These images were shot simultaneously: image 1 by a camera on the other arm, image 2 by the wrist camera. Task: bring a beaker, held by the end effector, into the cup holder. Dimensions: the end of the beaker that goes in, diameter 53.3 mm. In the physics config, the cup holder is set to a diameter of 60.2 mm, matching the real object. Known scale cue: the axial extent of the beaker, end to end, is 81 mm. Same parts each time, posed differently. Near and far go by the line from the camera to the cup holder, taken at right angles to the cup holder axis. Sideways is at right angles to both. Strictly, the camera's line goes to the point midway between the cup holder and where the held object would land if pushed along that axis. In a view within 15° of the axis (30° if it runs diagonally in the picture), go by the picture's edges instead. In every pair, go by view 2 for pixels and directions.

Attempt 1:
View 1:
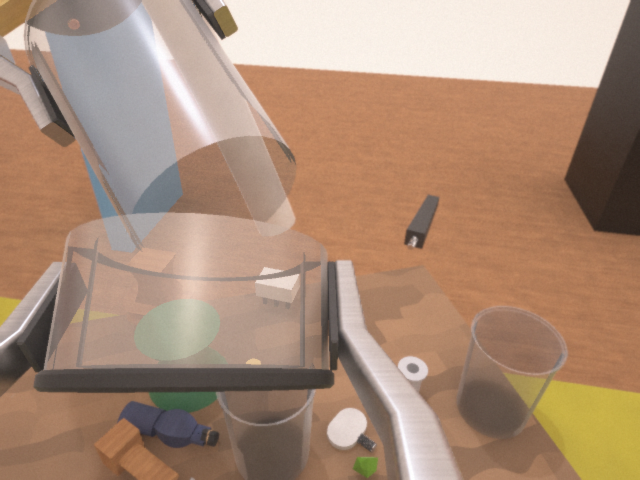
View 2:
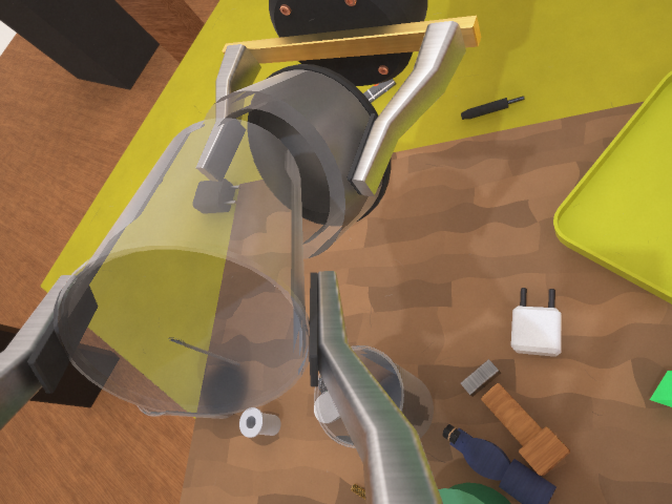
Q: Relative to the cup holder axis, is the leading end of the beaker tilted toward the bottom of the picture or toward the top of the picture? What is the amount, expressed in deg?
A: up, 20.9 degrees

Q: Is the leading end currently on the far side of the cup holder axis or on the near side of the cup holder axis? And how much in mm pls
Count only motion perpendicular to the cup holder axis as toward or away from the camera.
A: far side, 1.7 mm

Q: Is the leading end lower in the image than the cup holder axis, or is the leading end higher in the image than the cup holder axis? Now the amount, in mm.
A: higher, 6.8 mm
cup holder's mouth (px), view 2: (267, 182)
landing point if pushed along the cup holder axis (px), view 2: (255, 169)

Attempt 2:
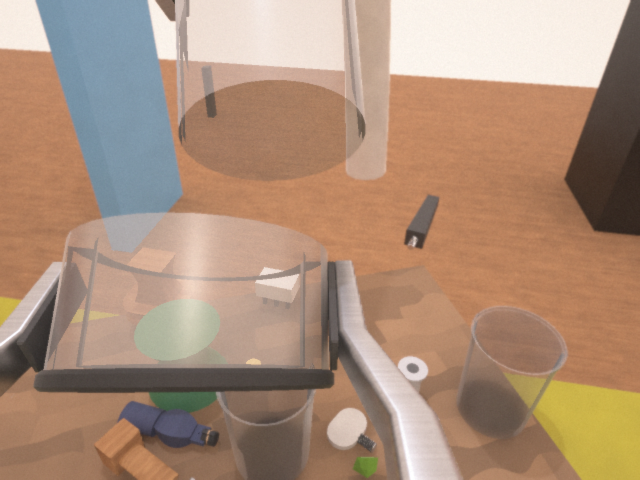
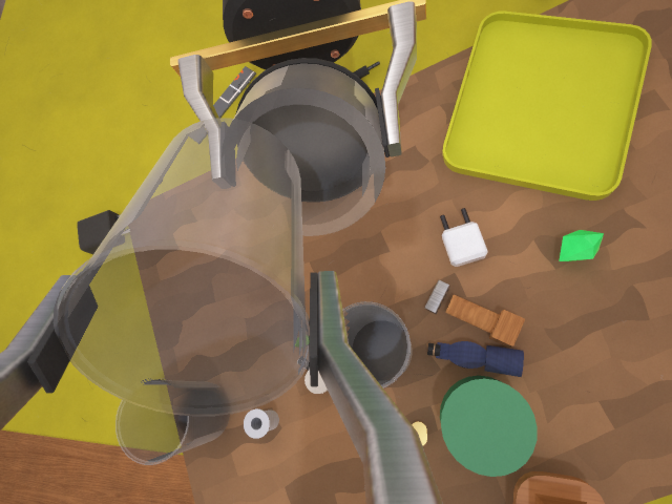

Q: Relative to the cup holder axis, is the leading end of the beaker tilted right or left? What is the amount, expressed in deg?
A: left, 4.3 degrees

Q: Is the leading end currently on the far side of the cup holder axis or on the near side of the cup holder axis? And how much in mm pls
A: near side, 0.8 mm

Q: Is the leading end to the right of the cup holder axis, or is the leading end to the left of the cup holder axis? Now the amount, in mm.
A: left, 26.1 mm
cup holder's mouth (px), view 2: (303, 169)
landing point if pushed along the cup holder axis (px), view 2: (247, 149)

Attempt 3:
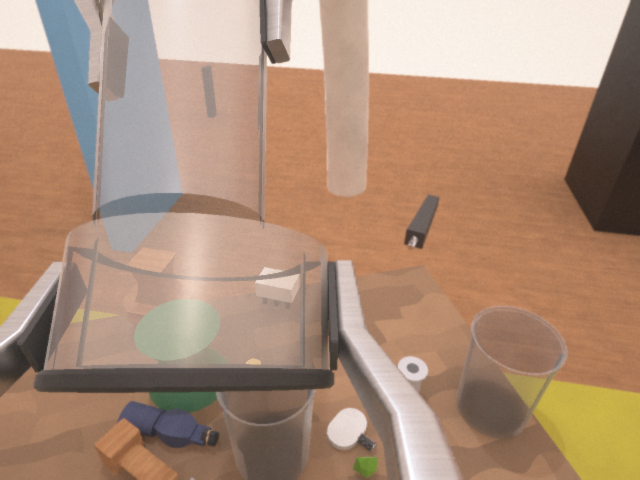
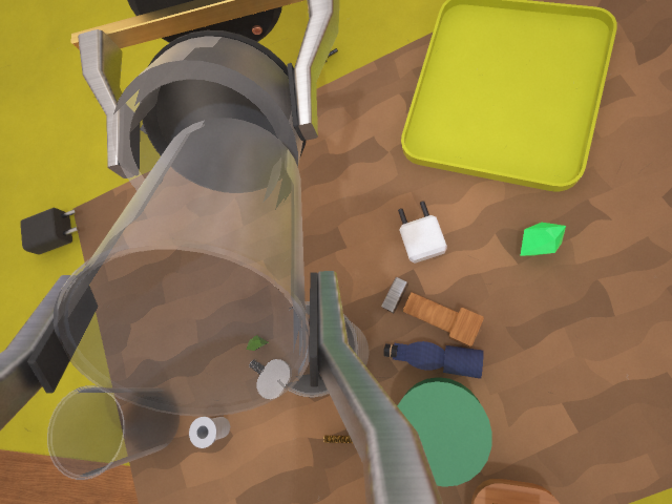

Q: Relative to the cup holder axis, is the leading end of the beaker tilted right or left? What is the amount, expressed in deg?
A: left, 3.0 degrees

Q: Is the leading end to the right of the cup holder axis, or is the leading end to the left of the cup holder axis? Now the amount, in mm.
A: right, 13.3 mm
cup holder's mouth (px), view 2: (206, 155)
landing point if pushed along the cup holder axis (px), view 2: (238, 168)

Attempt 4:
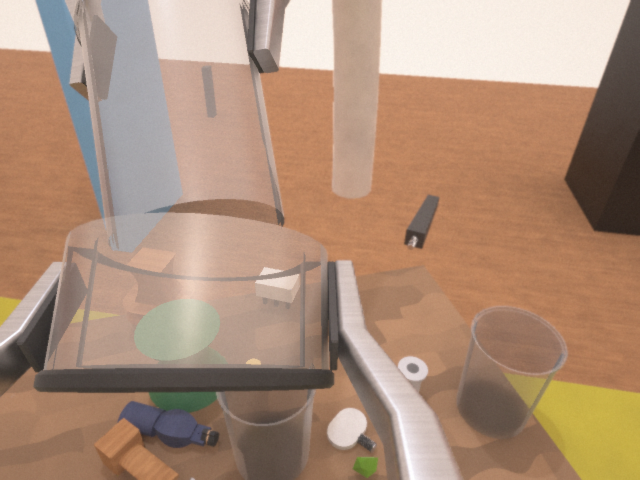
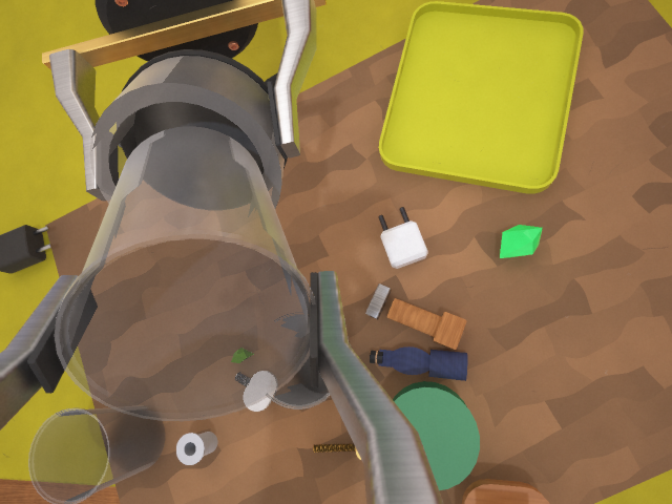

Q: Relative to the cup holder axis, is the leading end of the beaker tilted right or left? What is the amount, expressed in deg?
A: left, 9.2 degrees

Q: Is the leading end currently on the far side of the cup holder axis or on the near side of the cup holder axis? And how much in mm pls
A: far side, 1.1 mm

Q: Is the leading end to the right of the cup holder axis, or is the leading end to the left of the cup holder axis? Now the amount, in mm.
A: right, 4.6 mm
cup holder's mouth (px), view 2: (188, 176)
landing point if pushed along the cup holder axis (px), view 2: (198, 183)

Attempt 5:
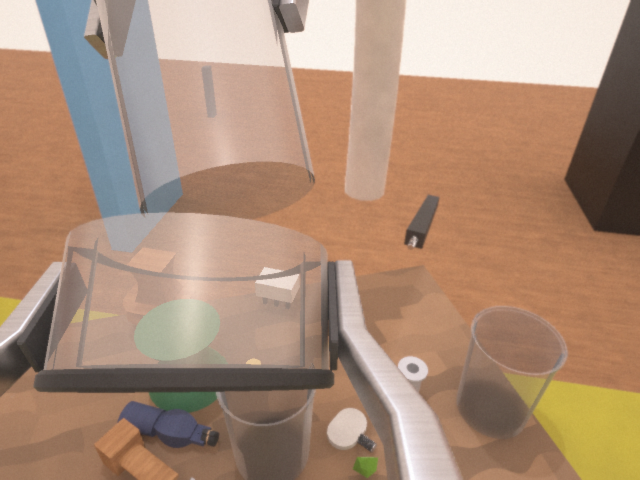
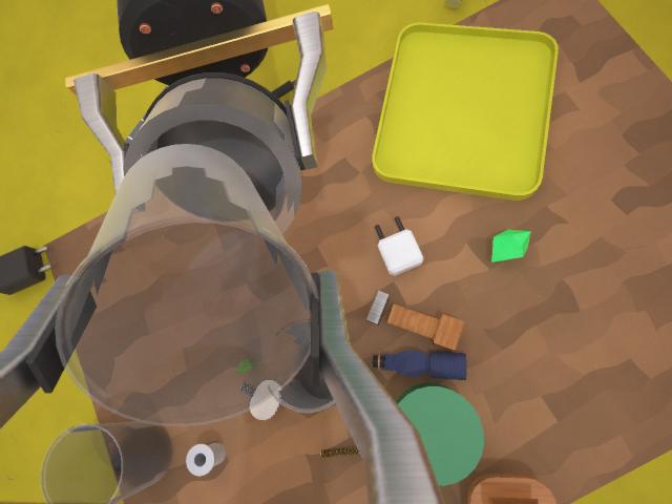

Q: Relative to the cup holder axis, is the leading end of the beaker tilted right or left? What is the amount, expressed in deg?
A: left, 8.0 degrees

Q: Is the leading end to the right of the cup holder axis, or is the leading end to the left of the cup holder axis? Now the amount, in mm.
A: left, 6.9 mm
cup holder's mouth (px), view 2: (214, 188)
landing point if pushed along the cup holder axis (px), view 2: (196, 189)

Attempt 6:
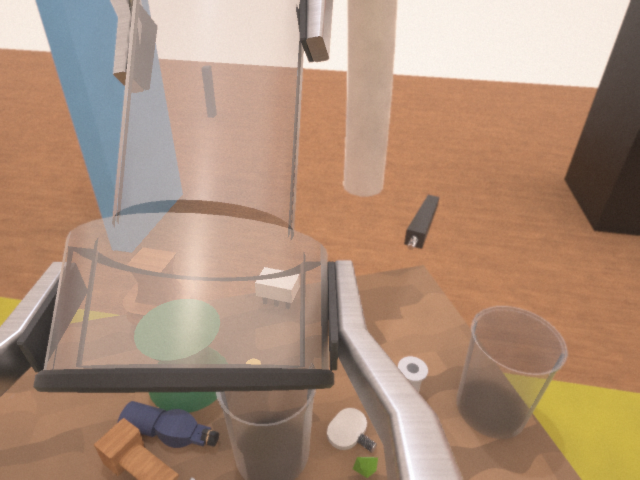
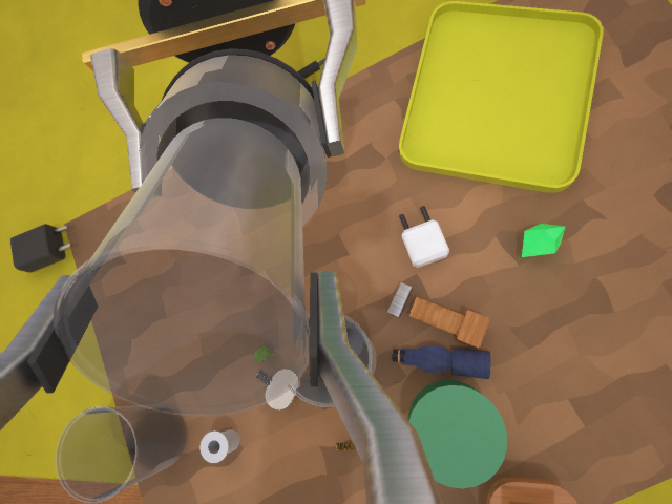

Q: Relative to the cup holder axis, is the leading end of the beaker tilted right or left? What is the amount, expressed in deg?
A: 0.0 degrees

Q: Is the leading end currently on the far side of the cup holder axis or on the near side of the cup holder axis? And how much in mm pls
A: 0.0 mm

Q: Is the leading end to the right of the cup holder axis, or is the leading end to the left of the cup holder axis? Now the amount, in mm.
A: 0.0 mm
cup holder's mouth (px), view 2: (234, 174)
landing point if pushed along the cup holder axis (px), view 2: (234, 174)
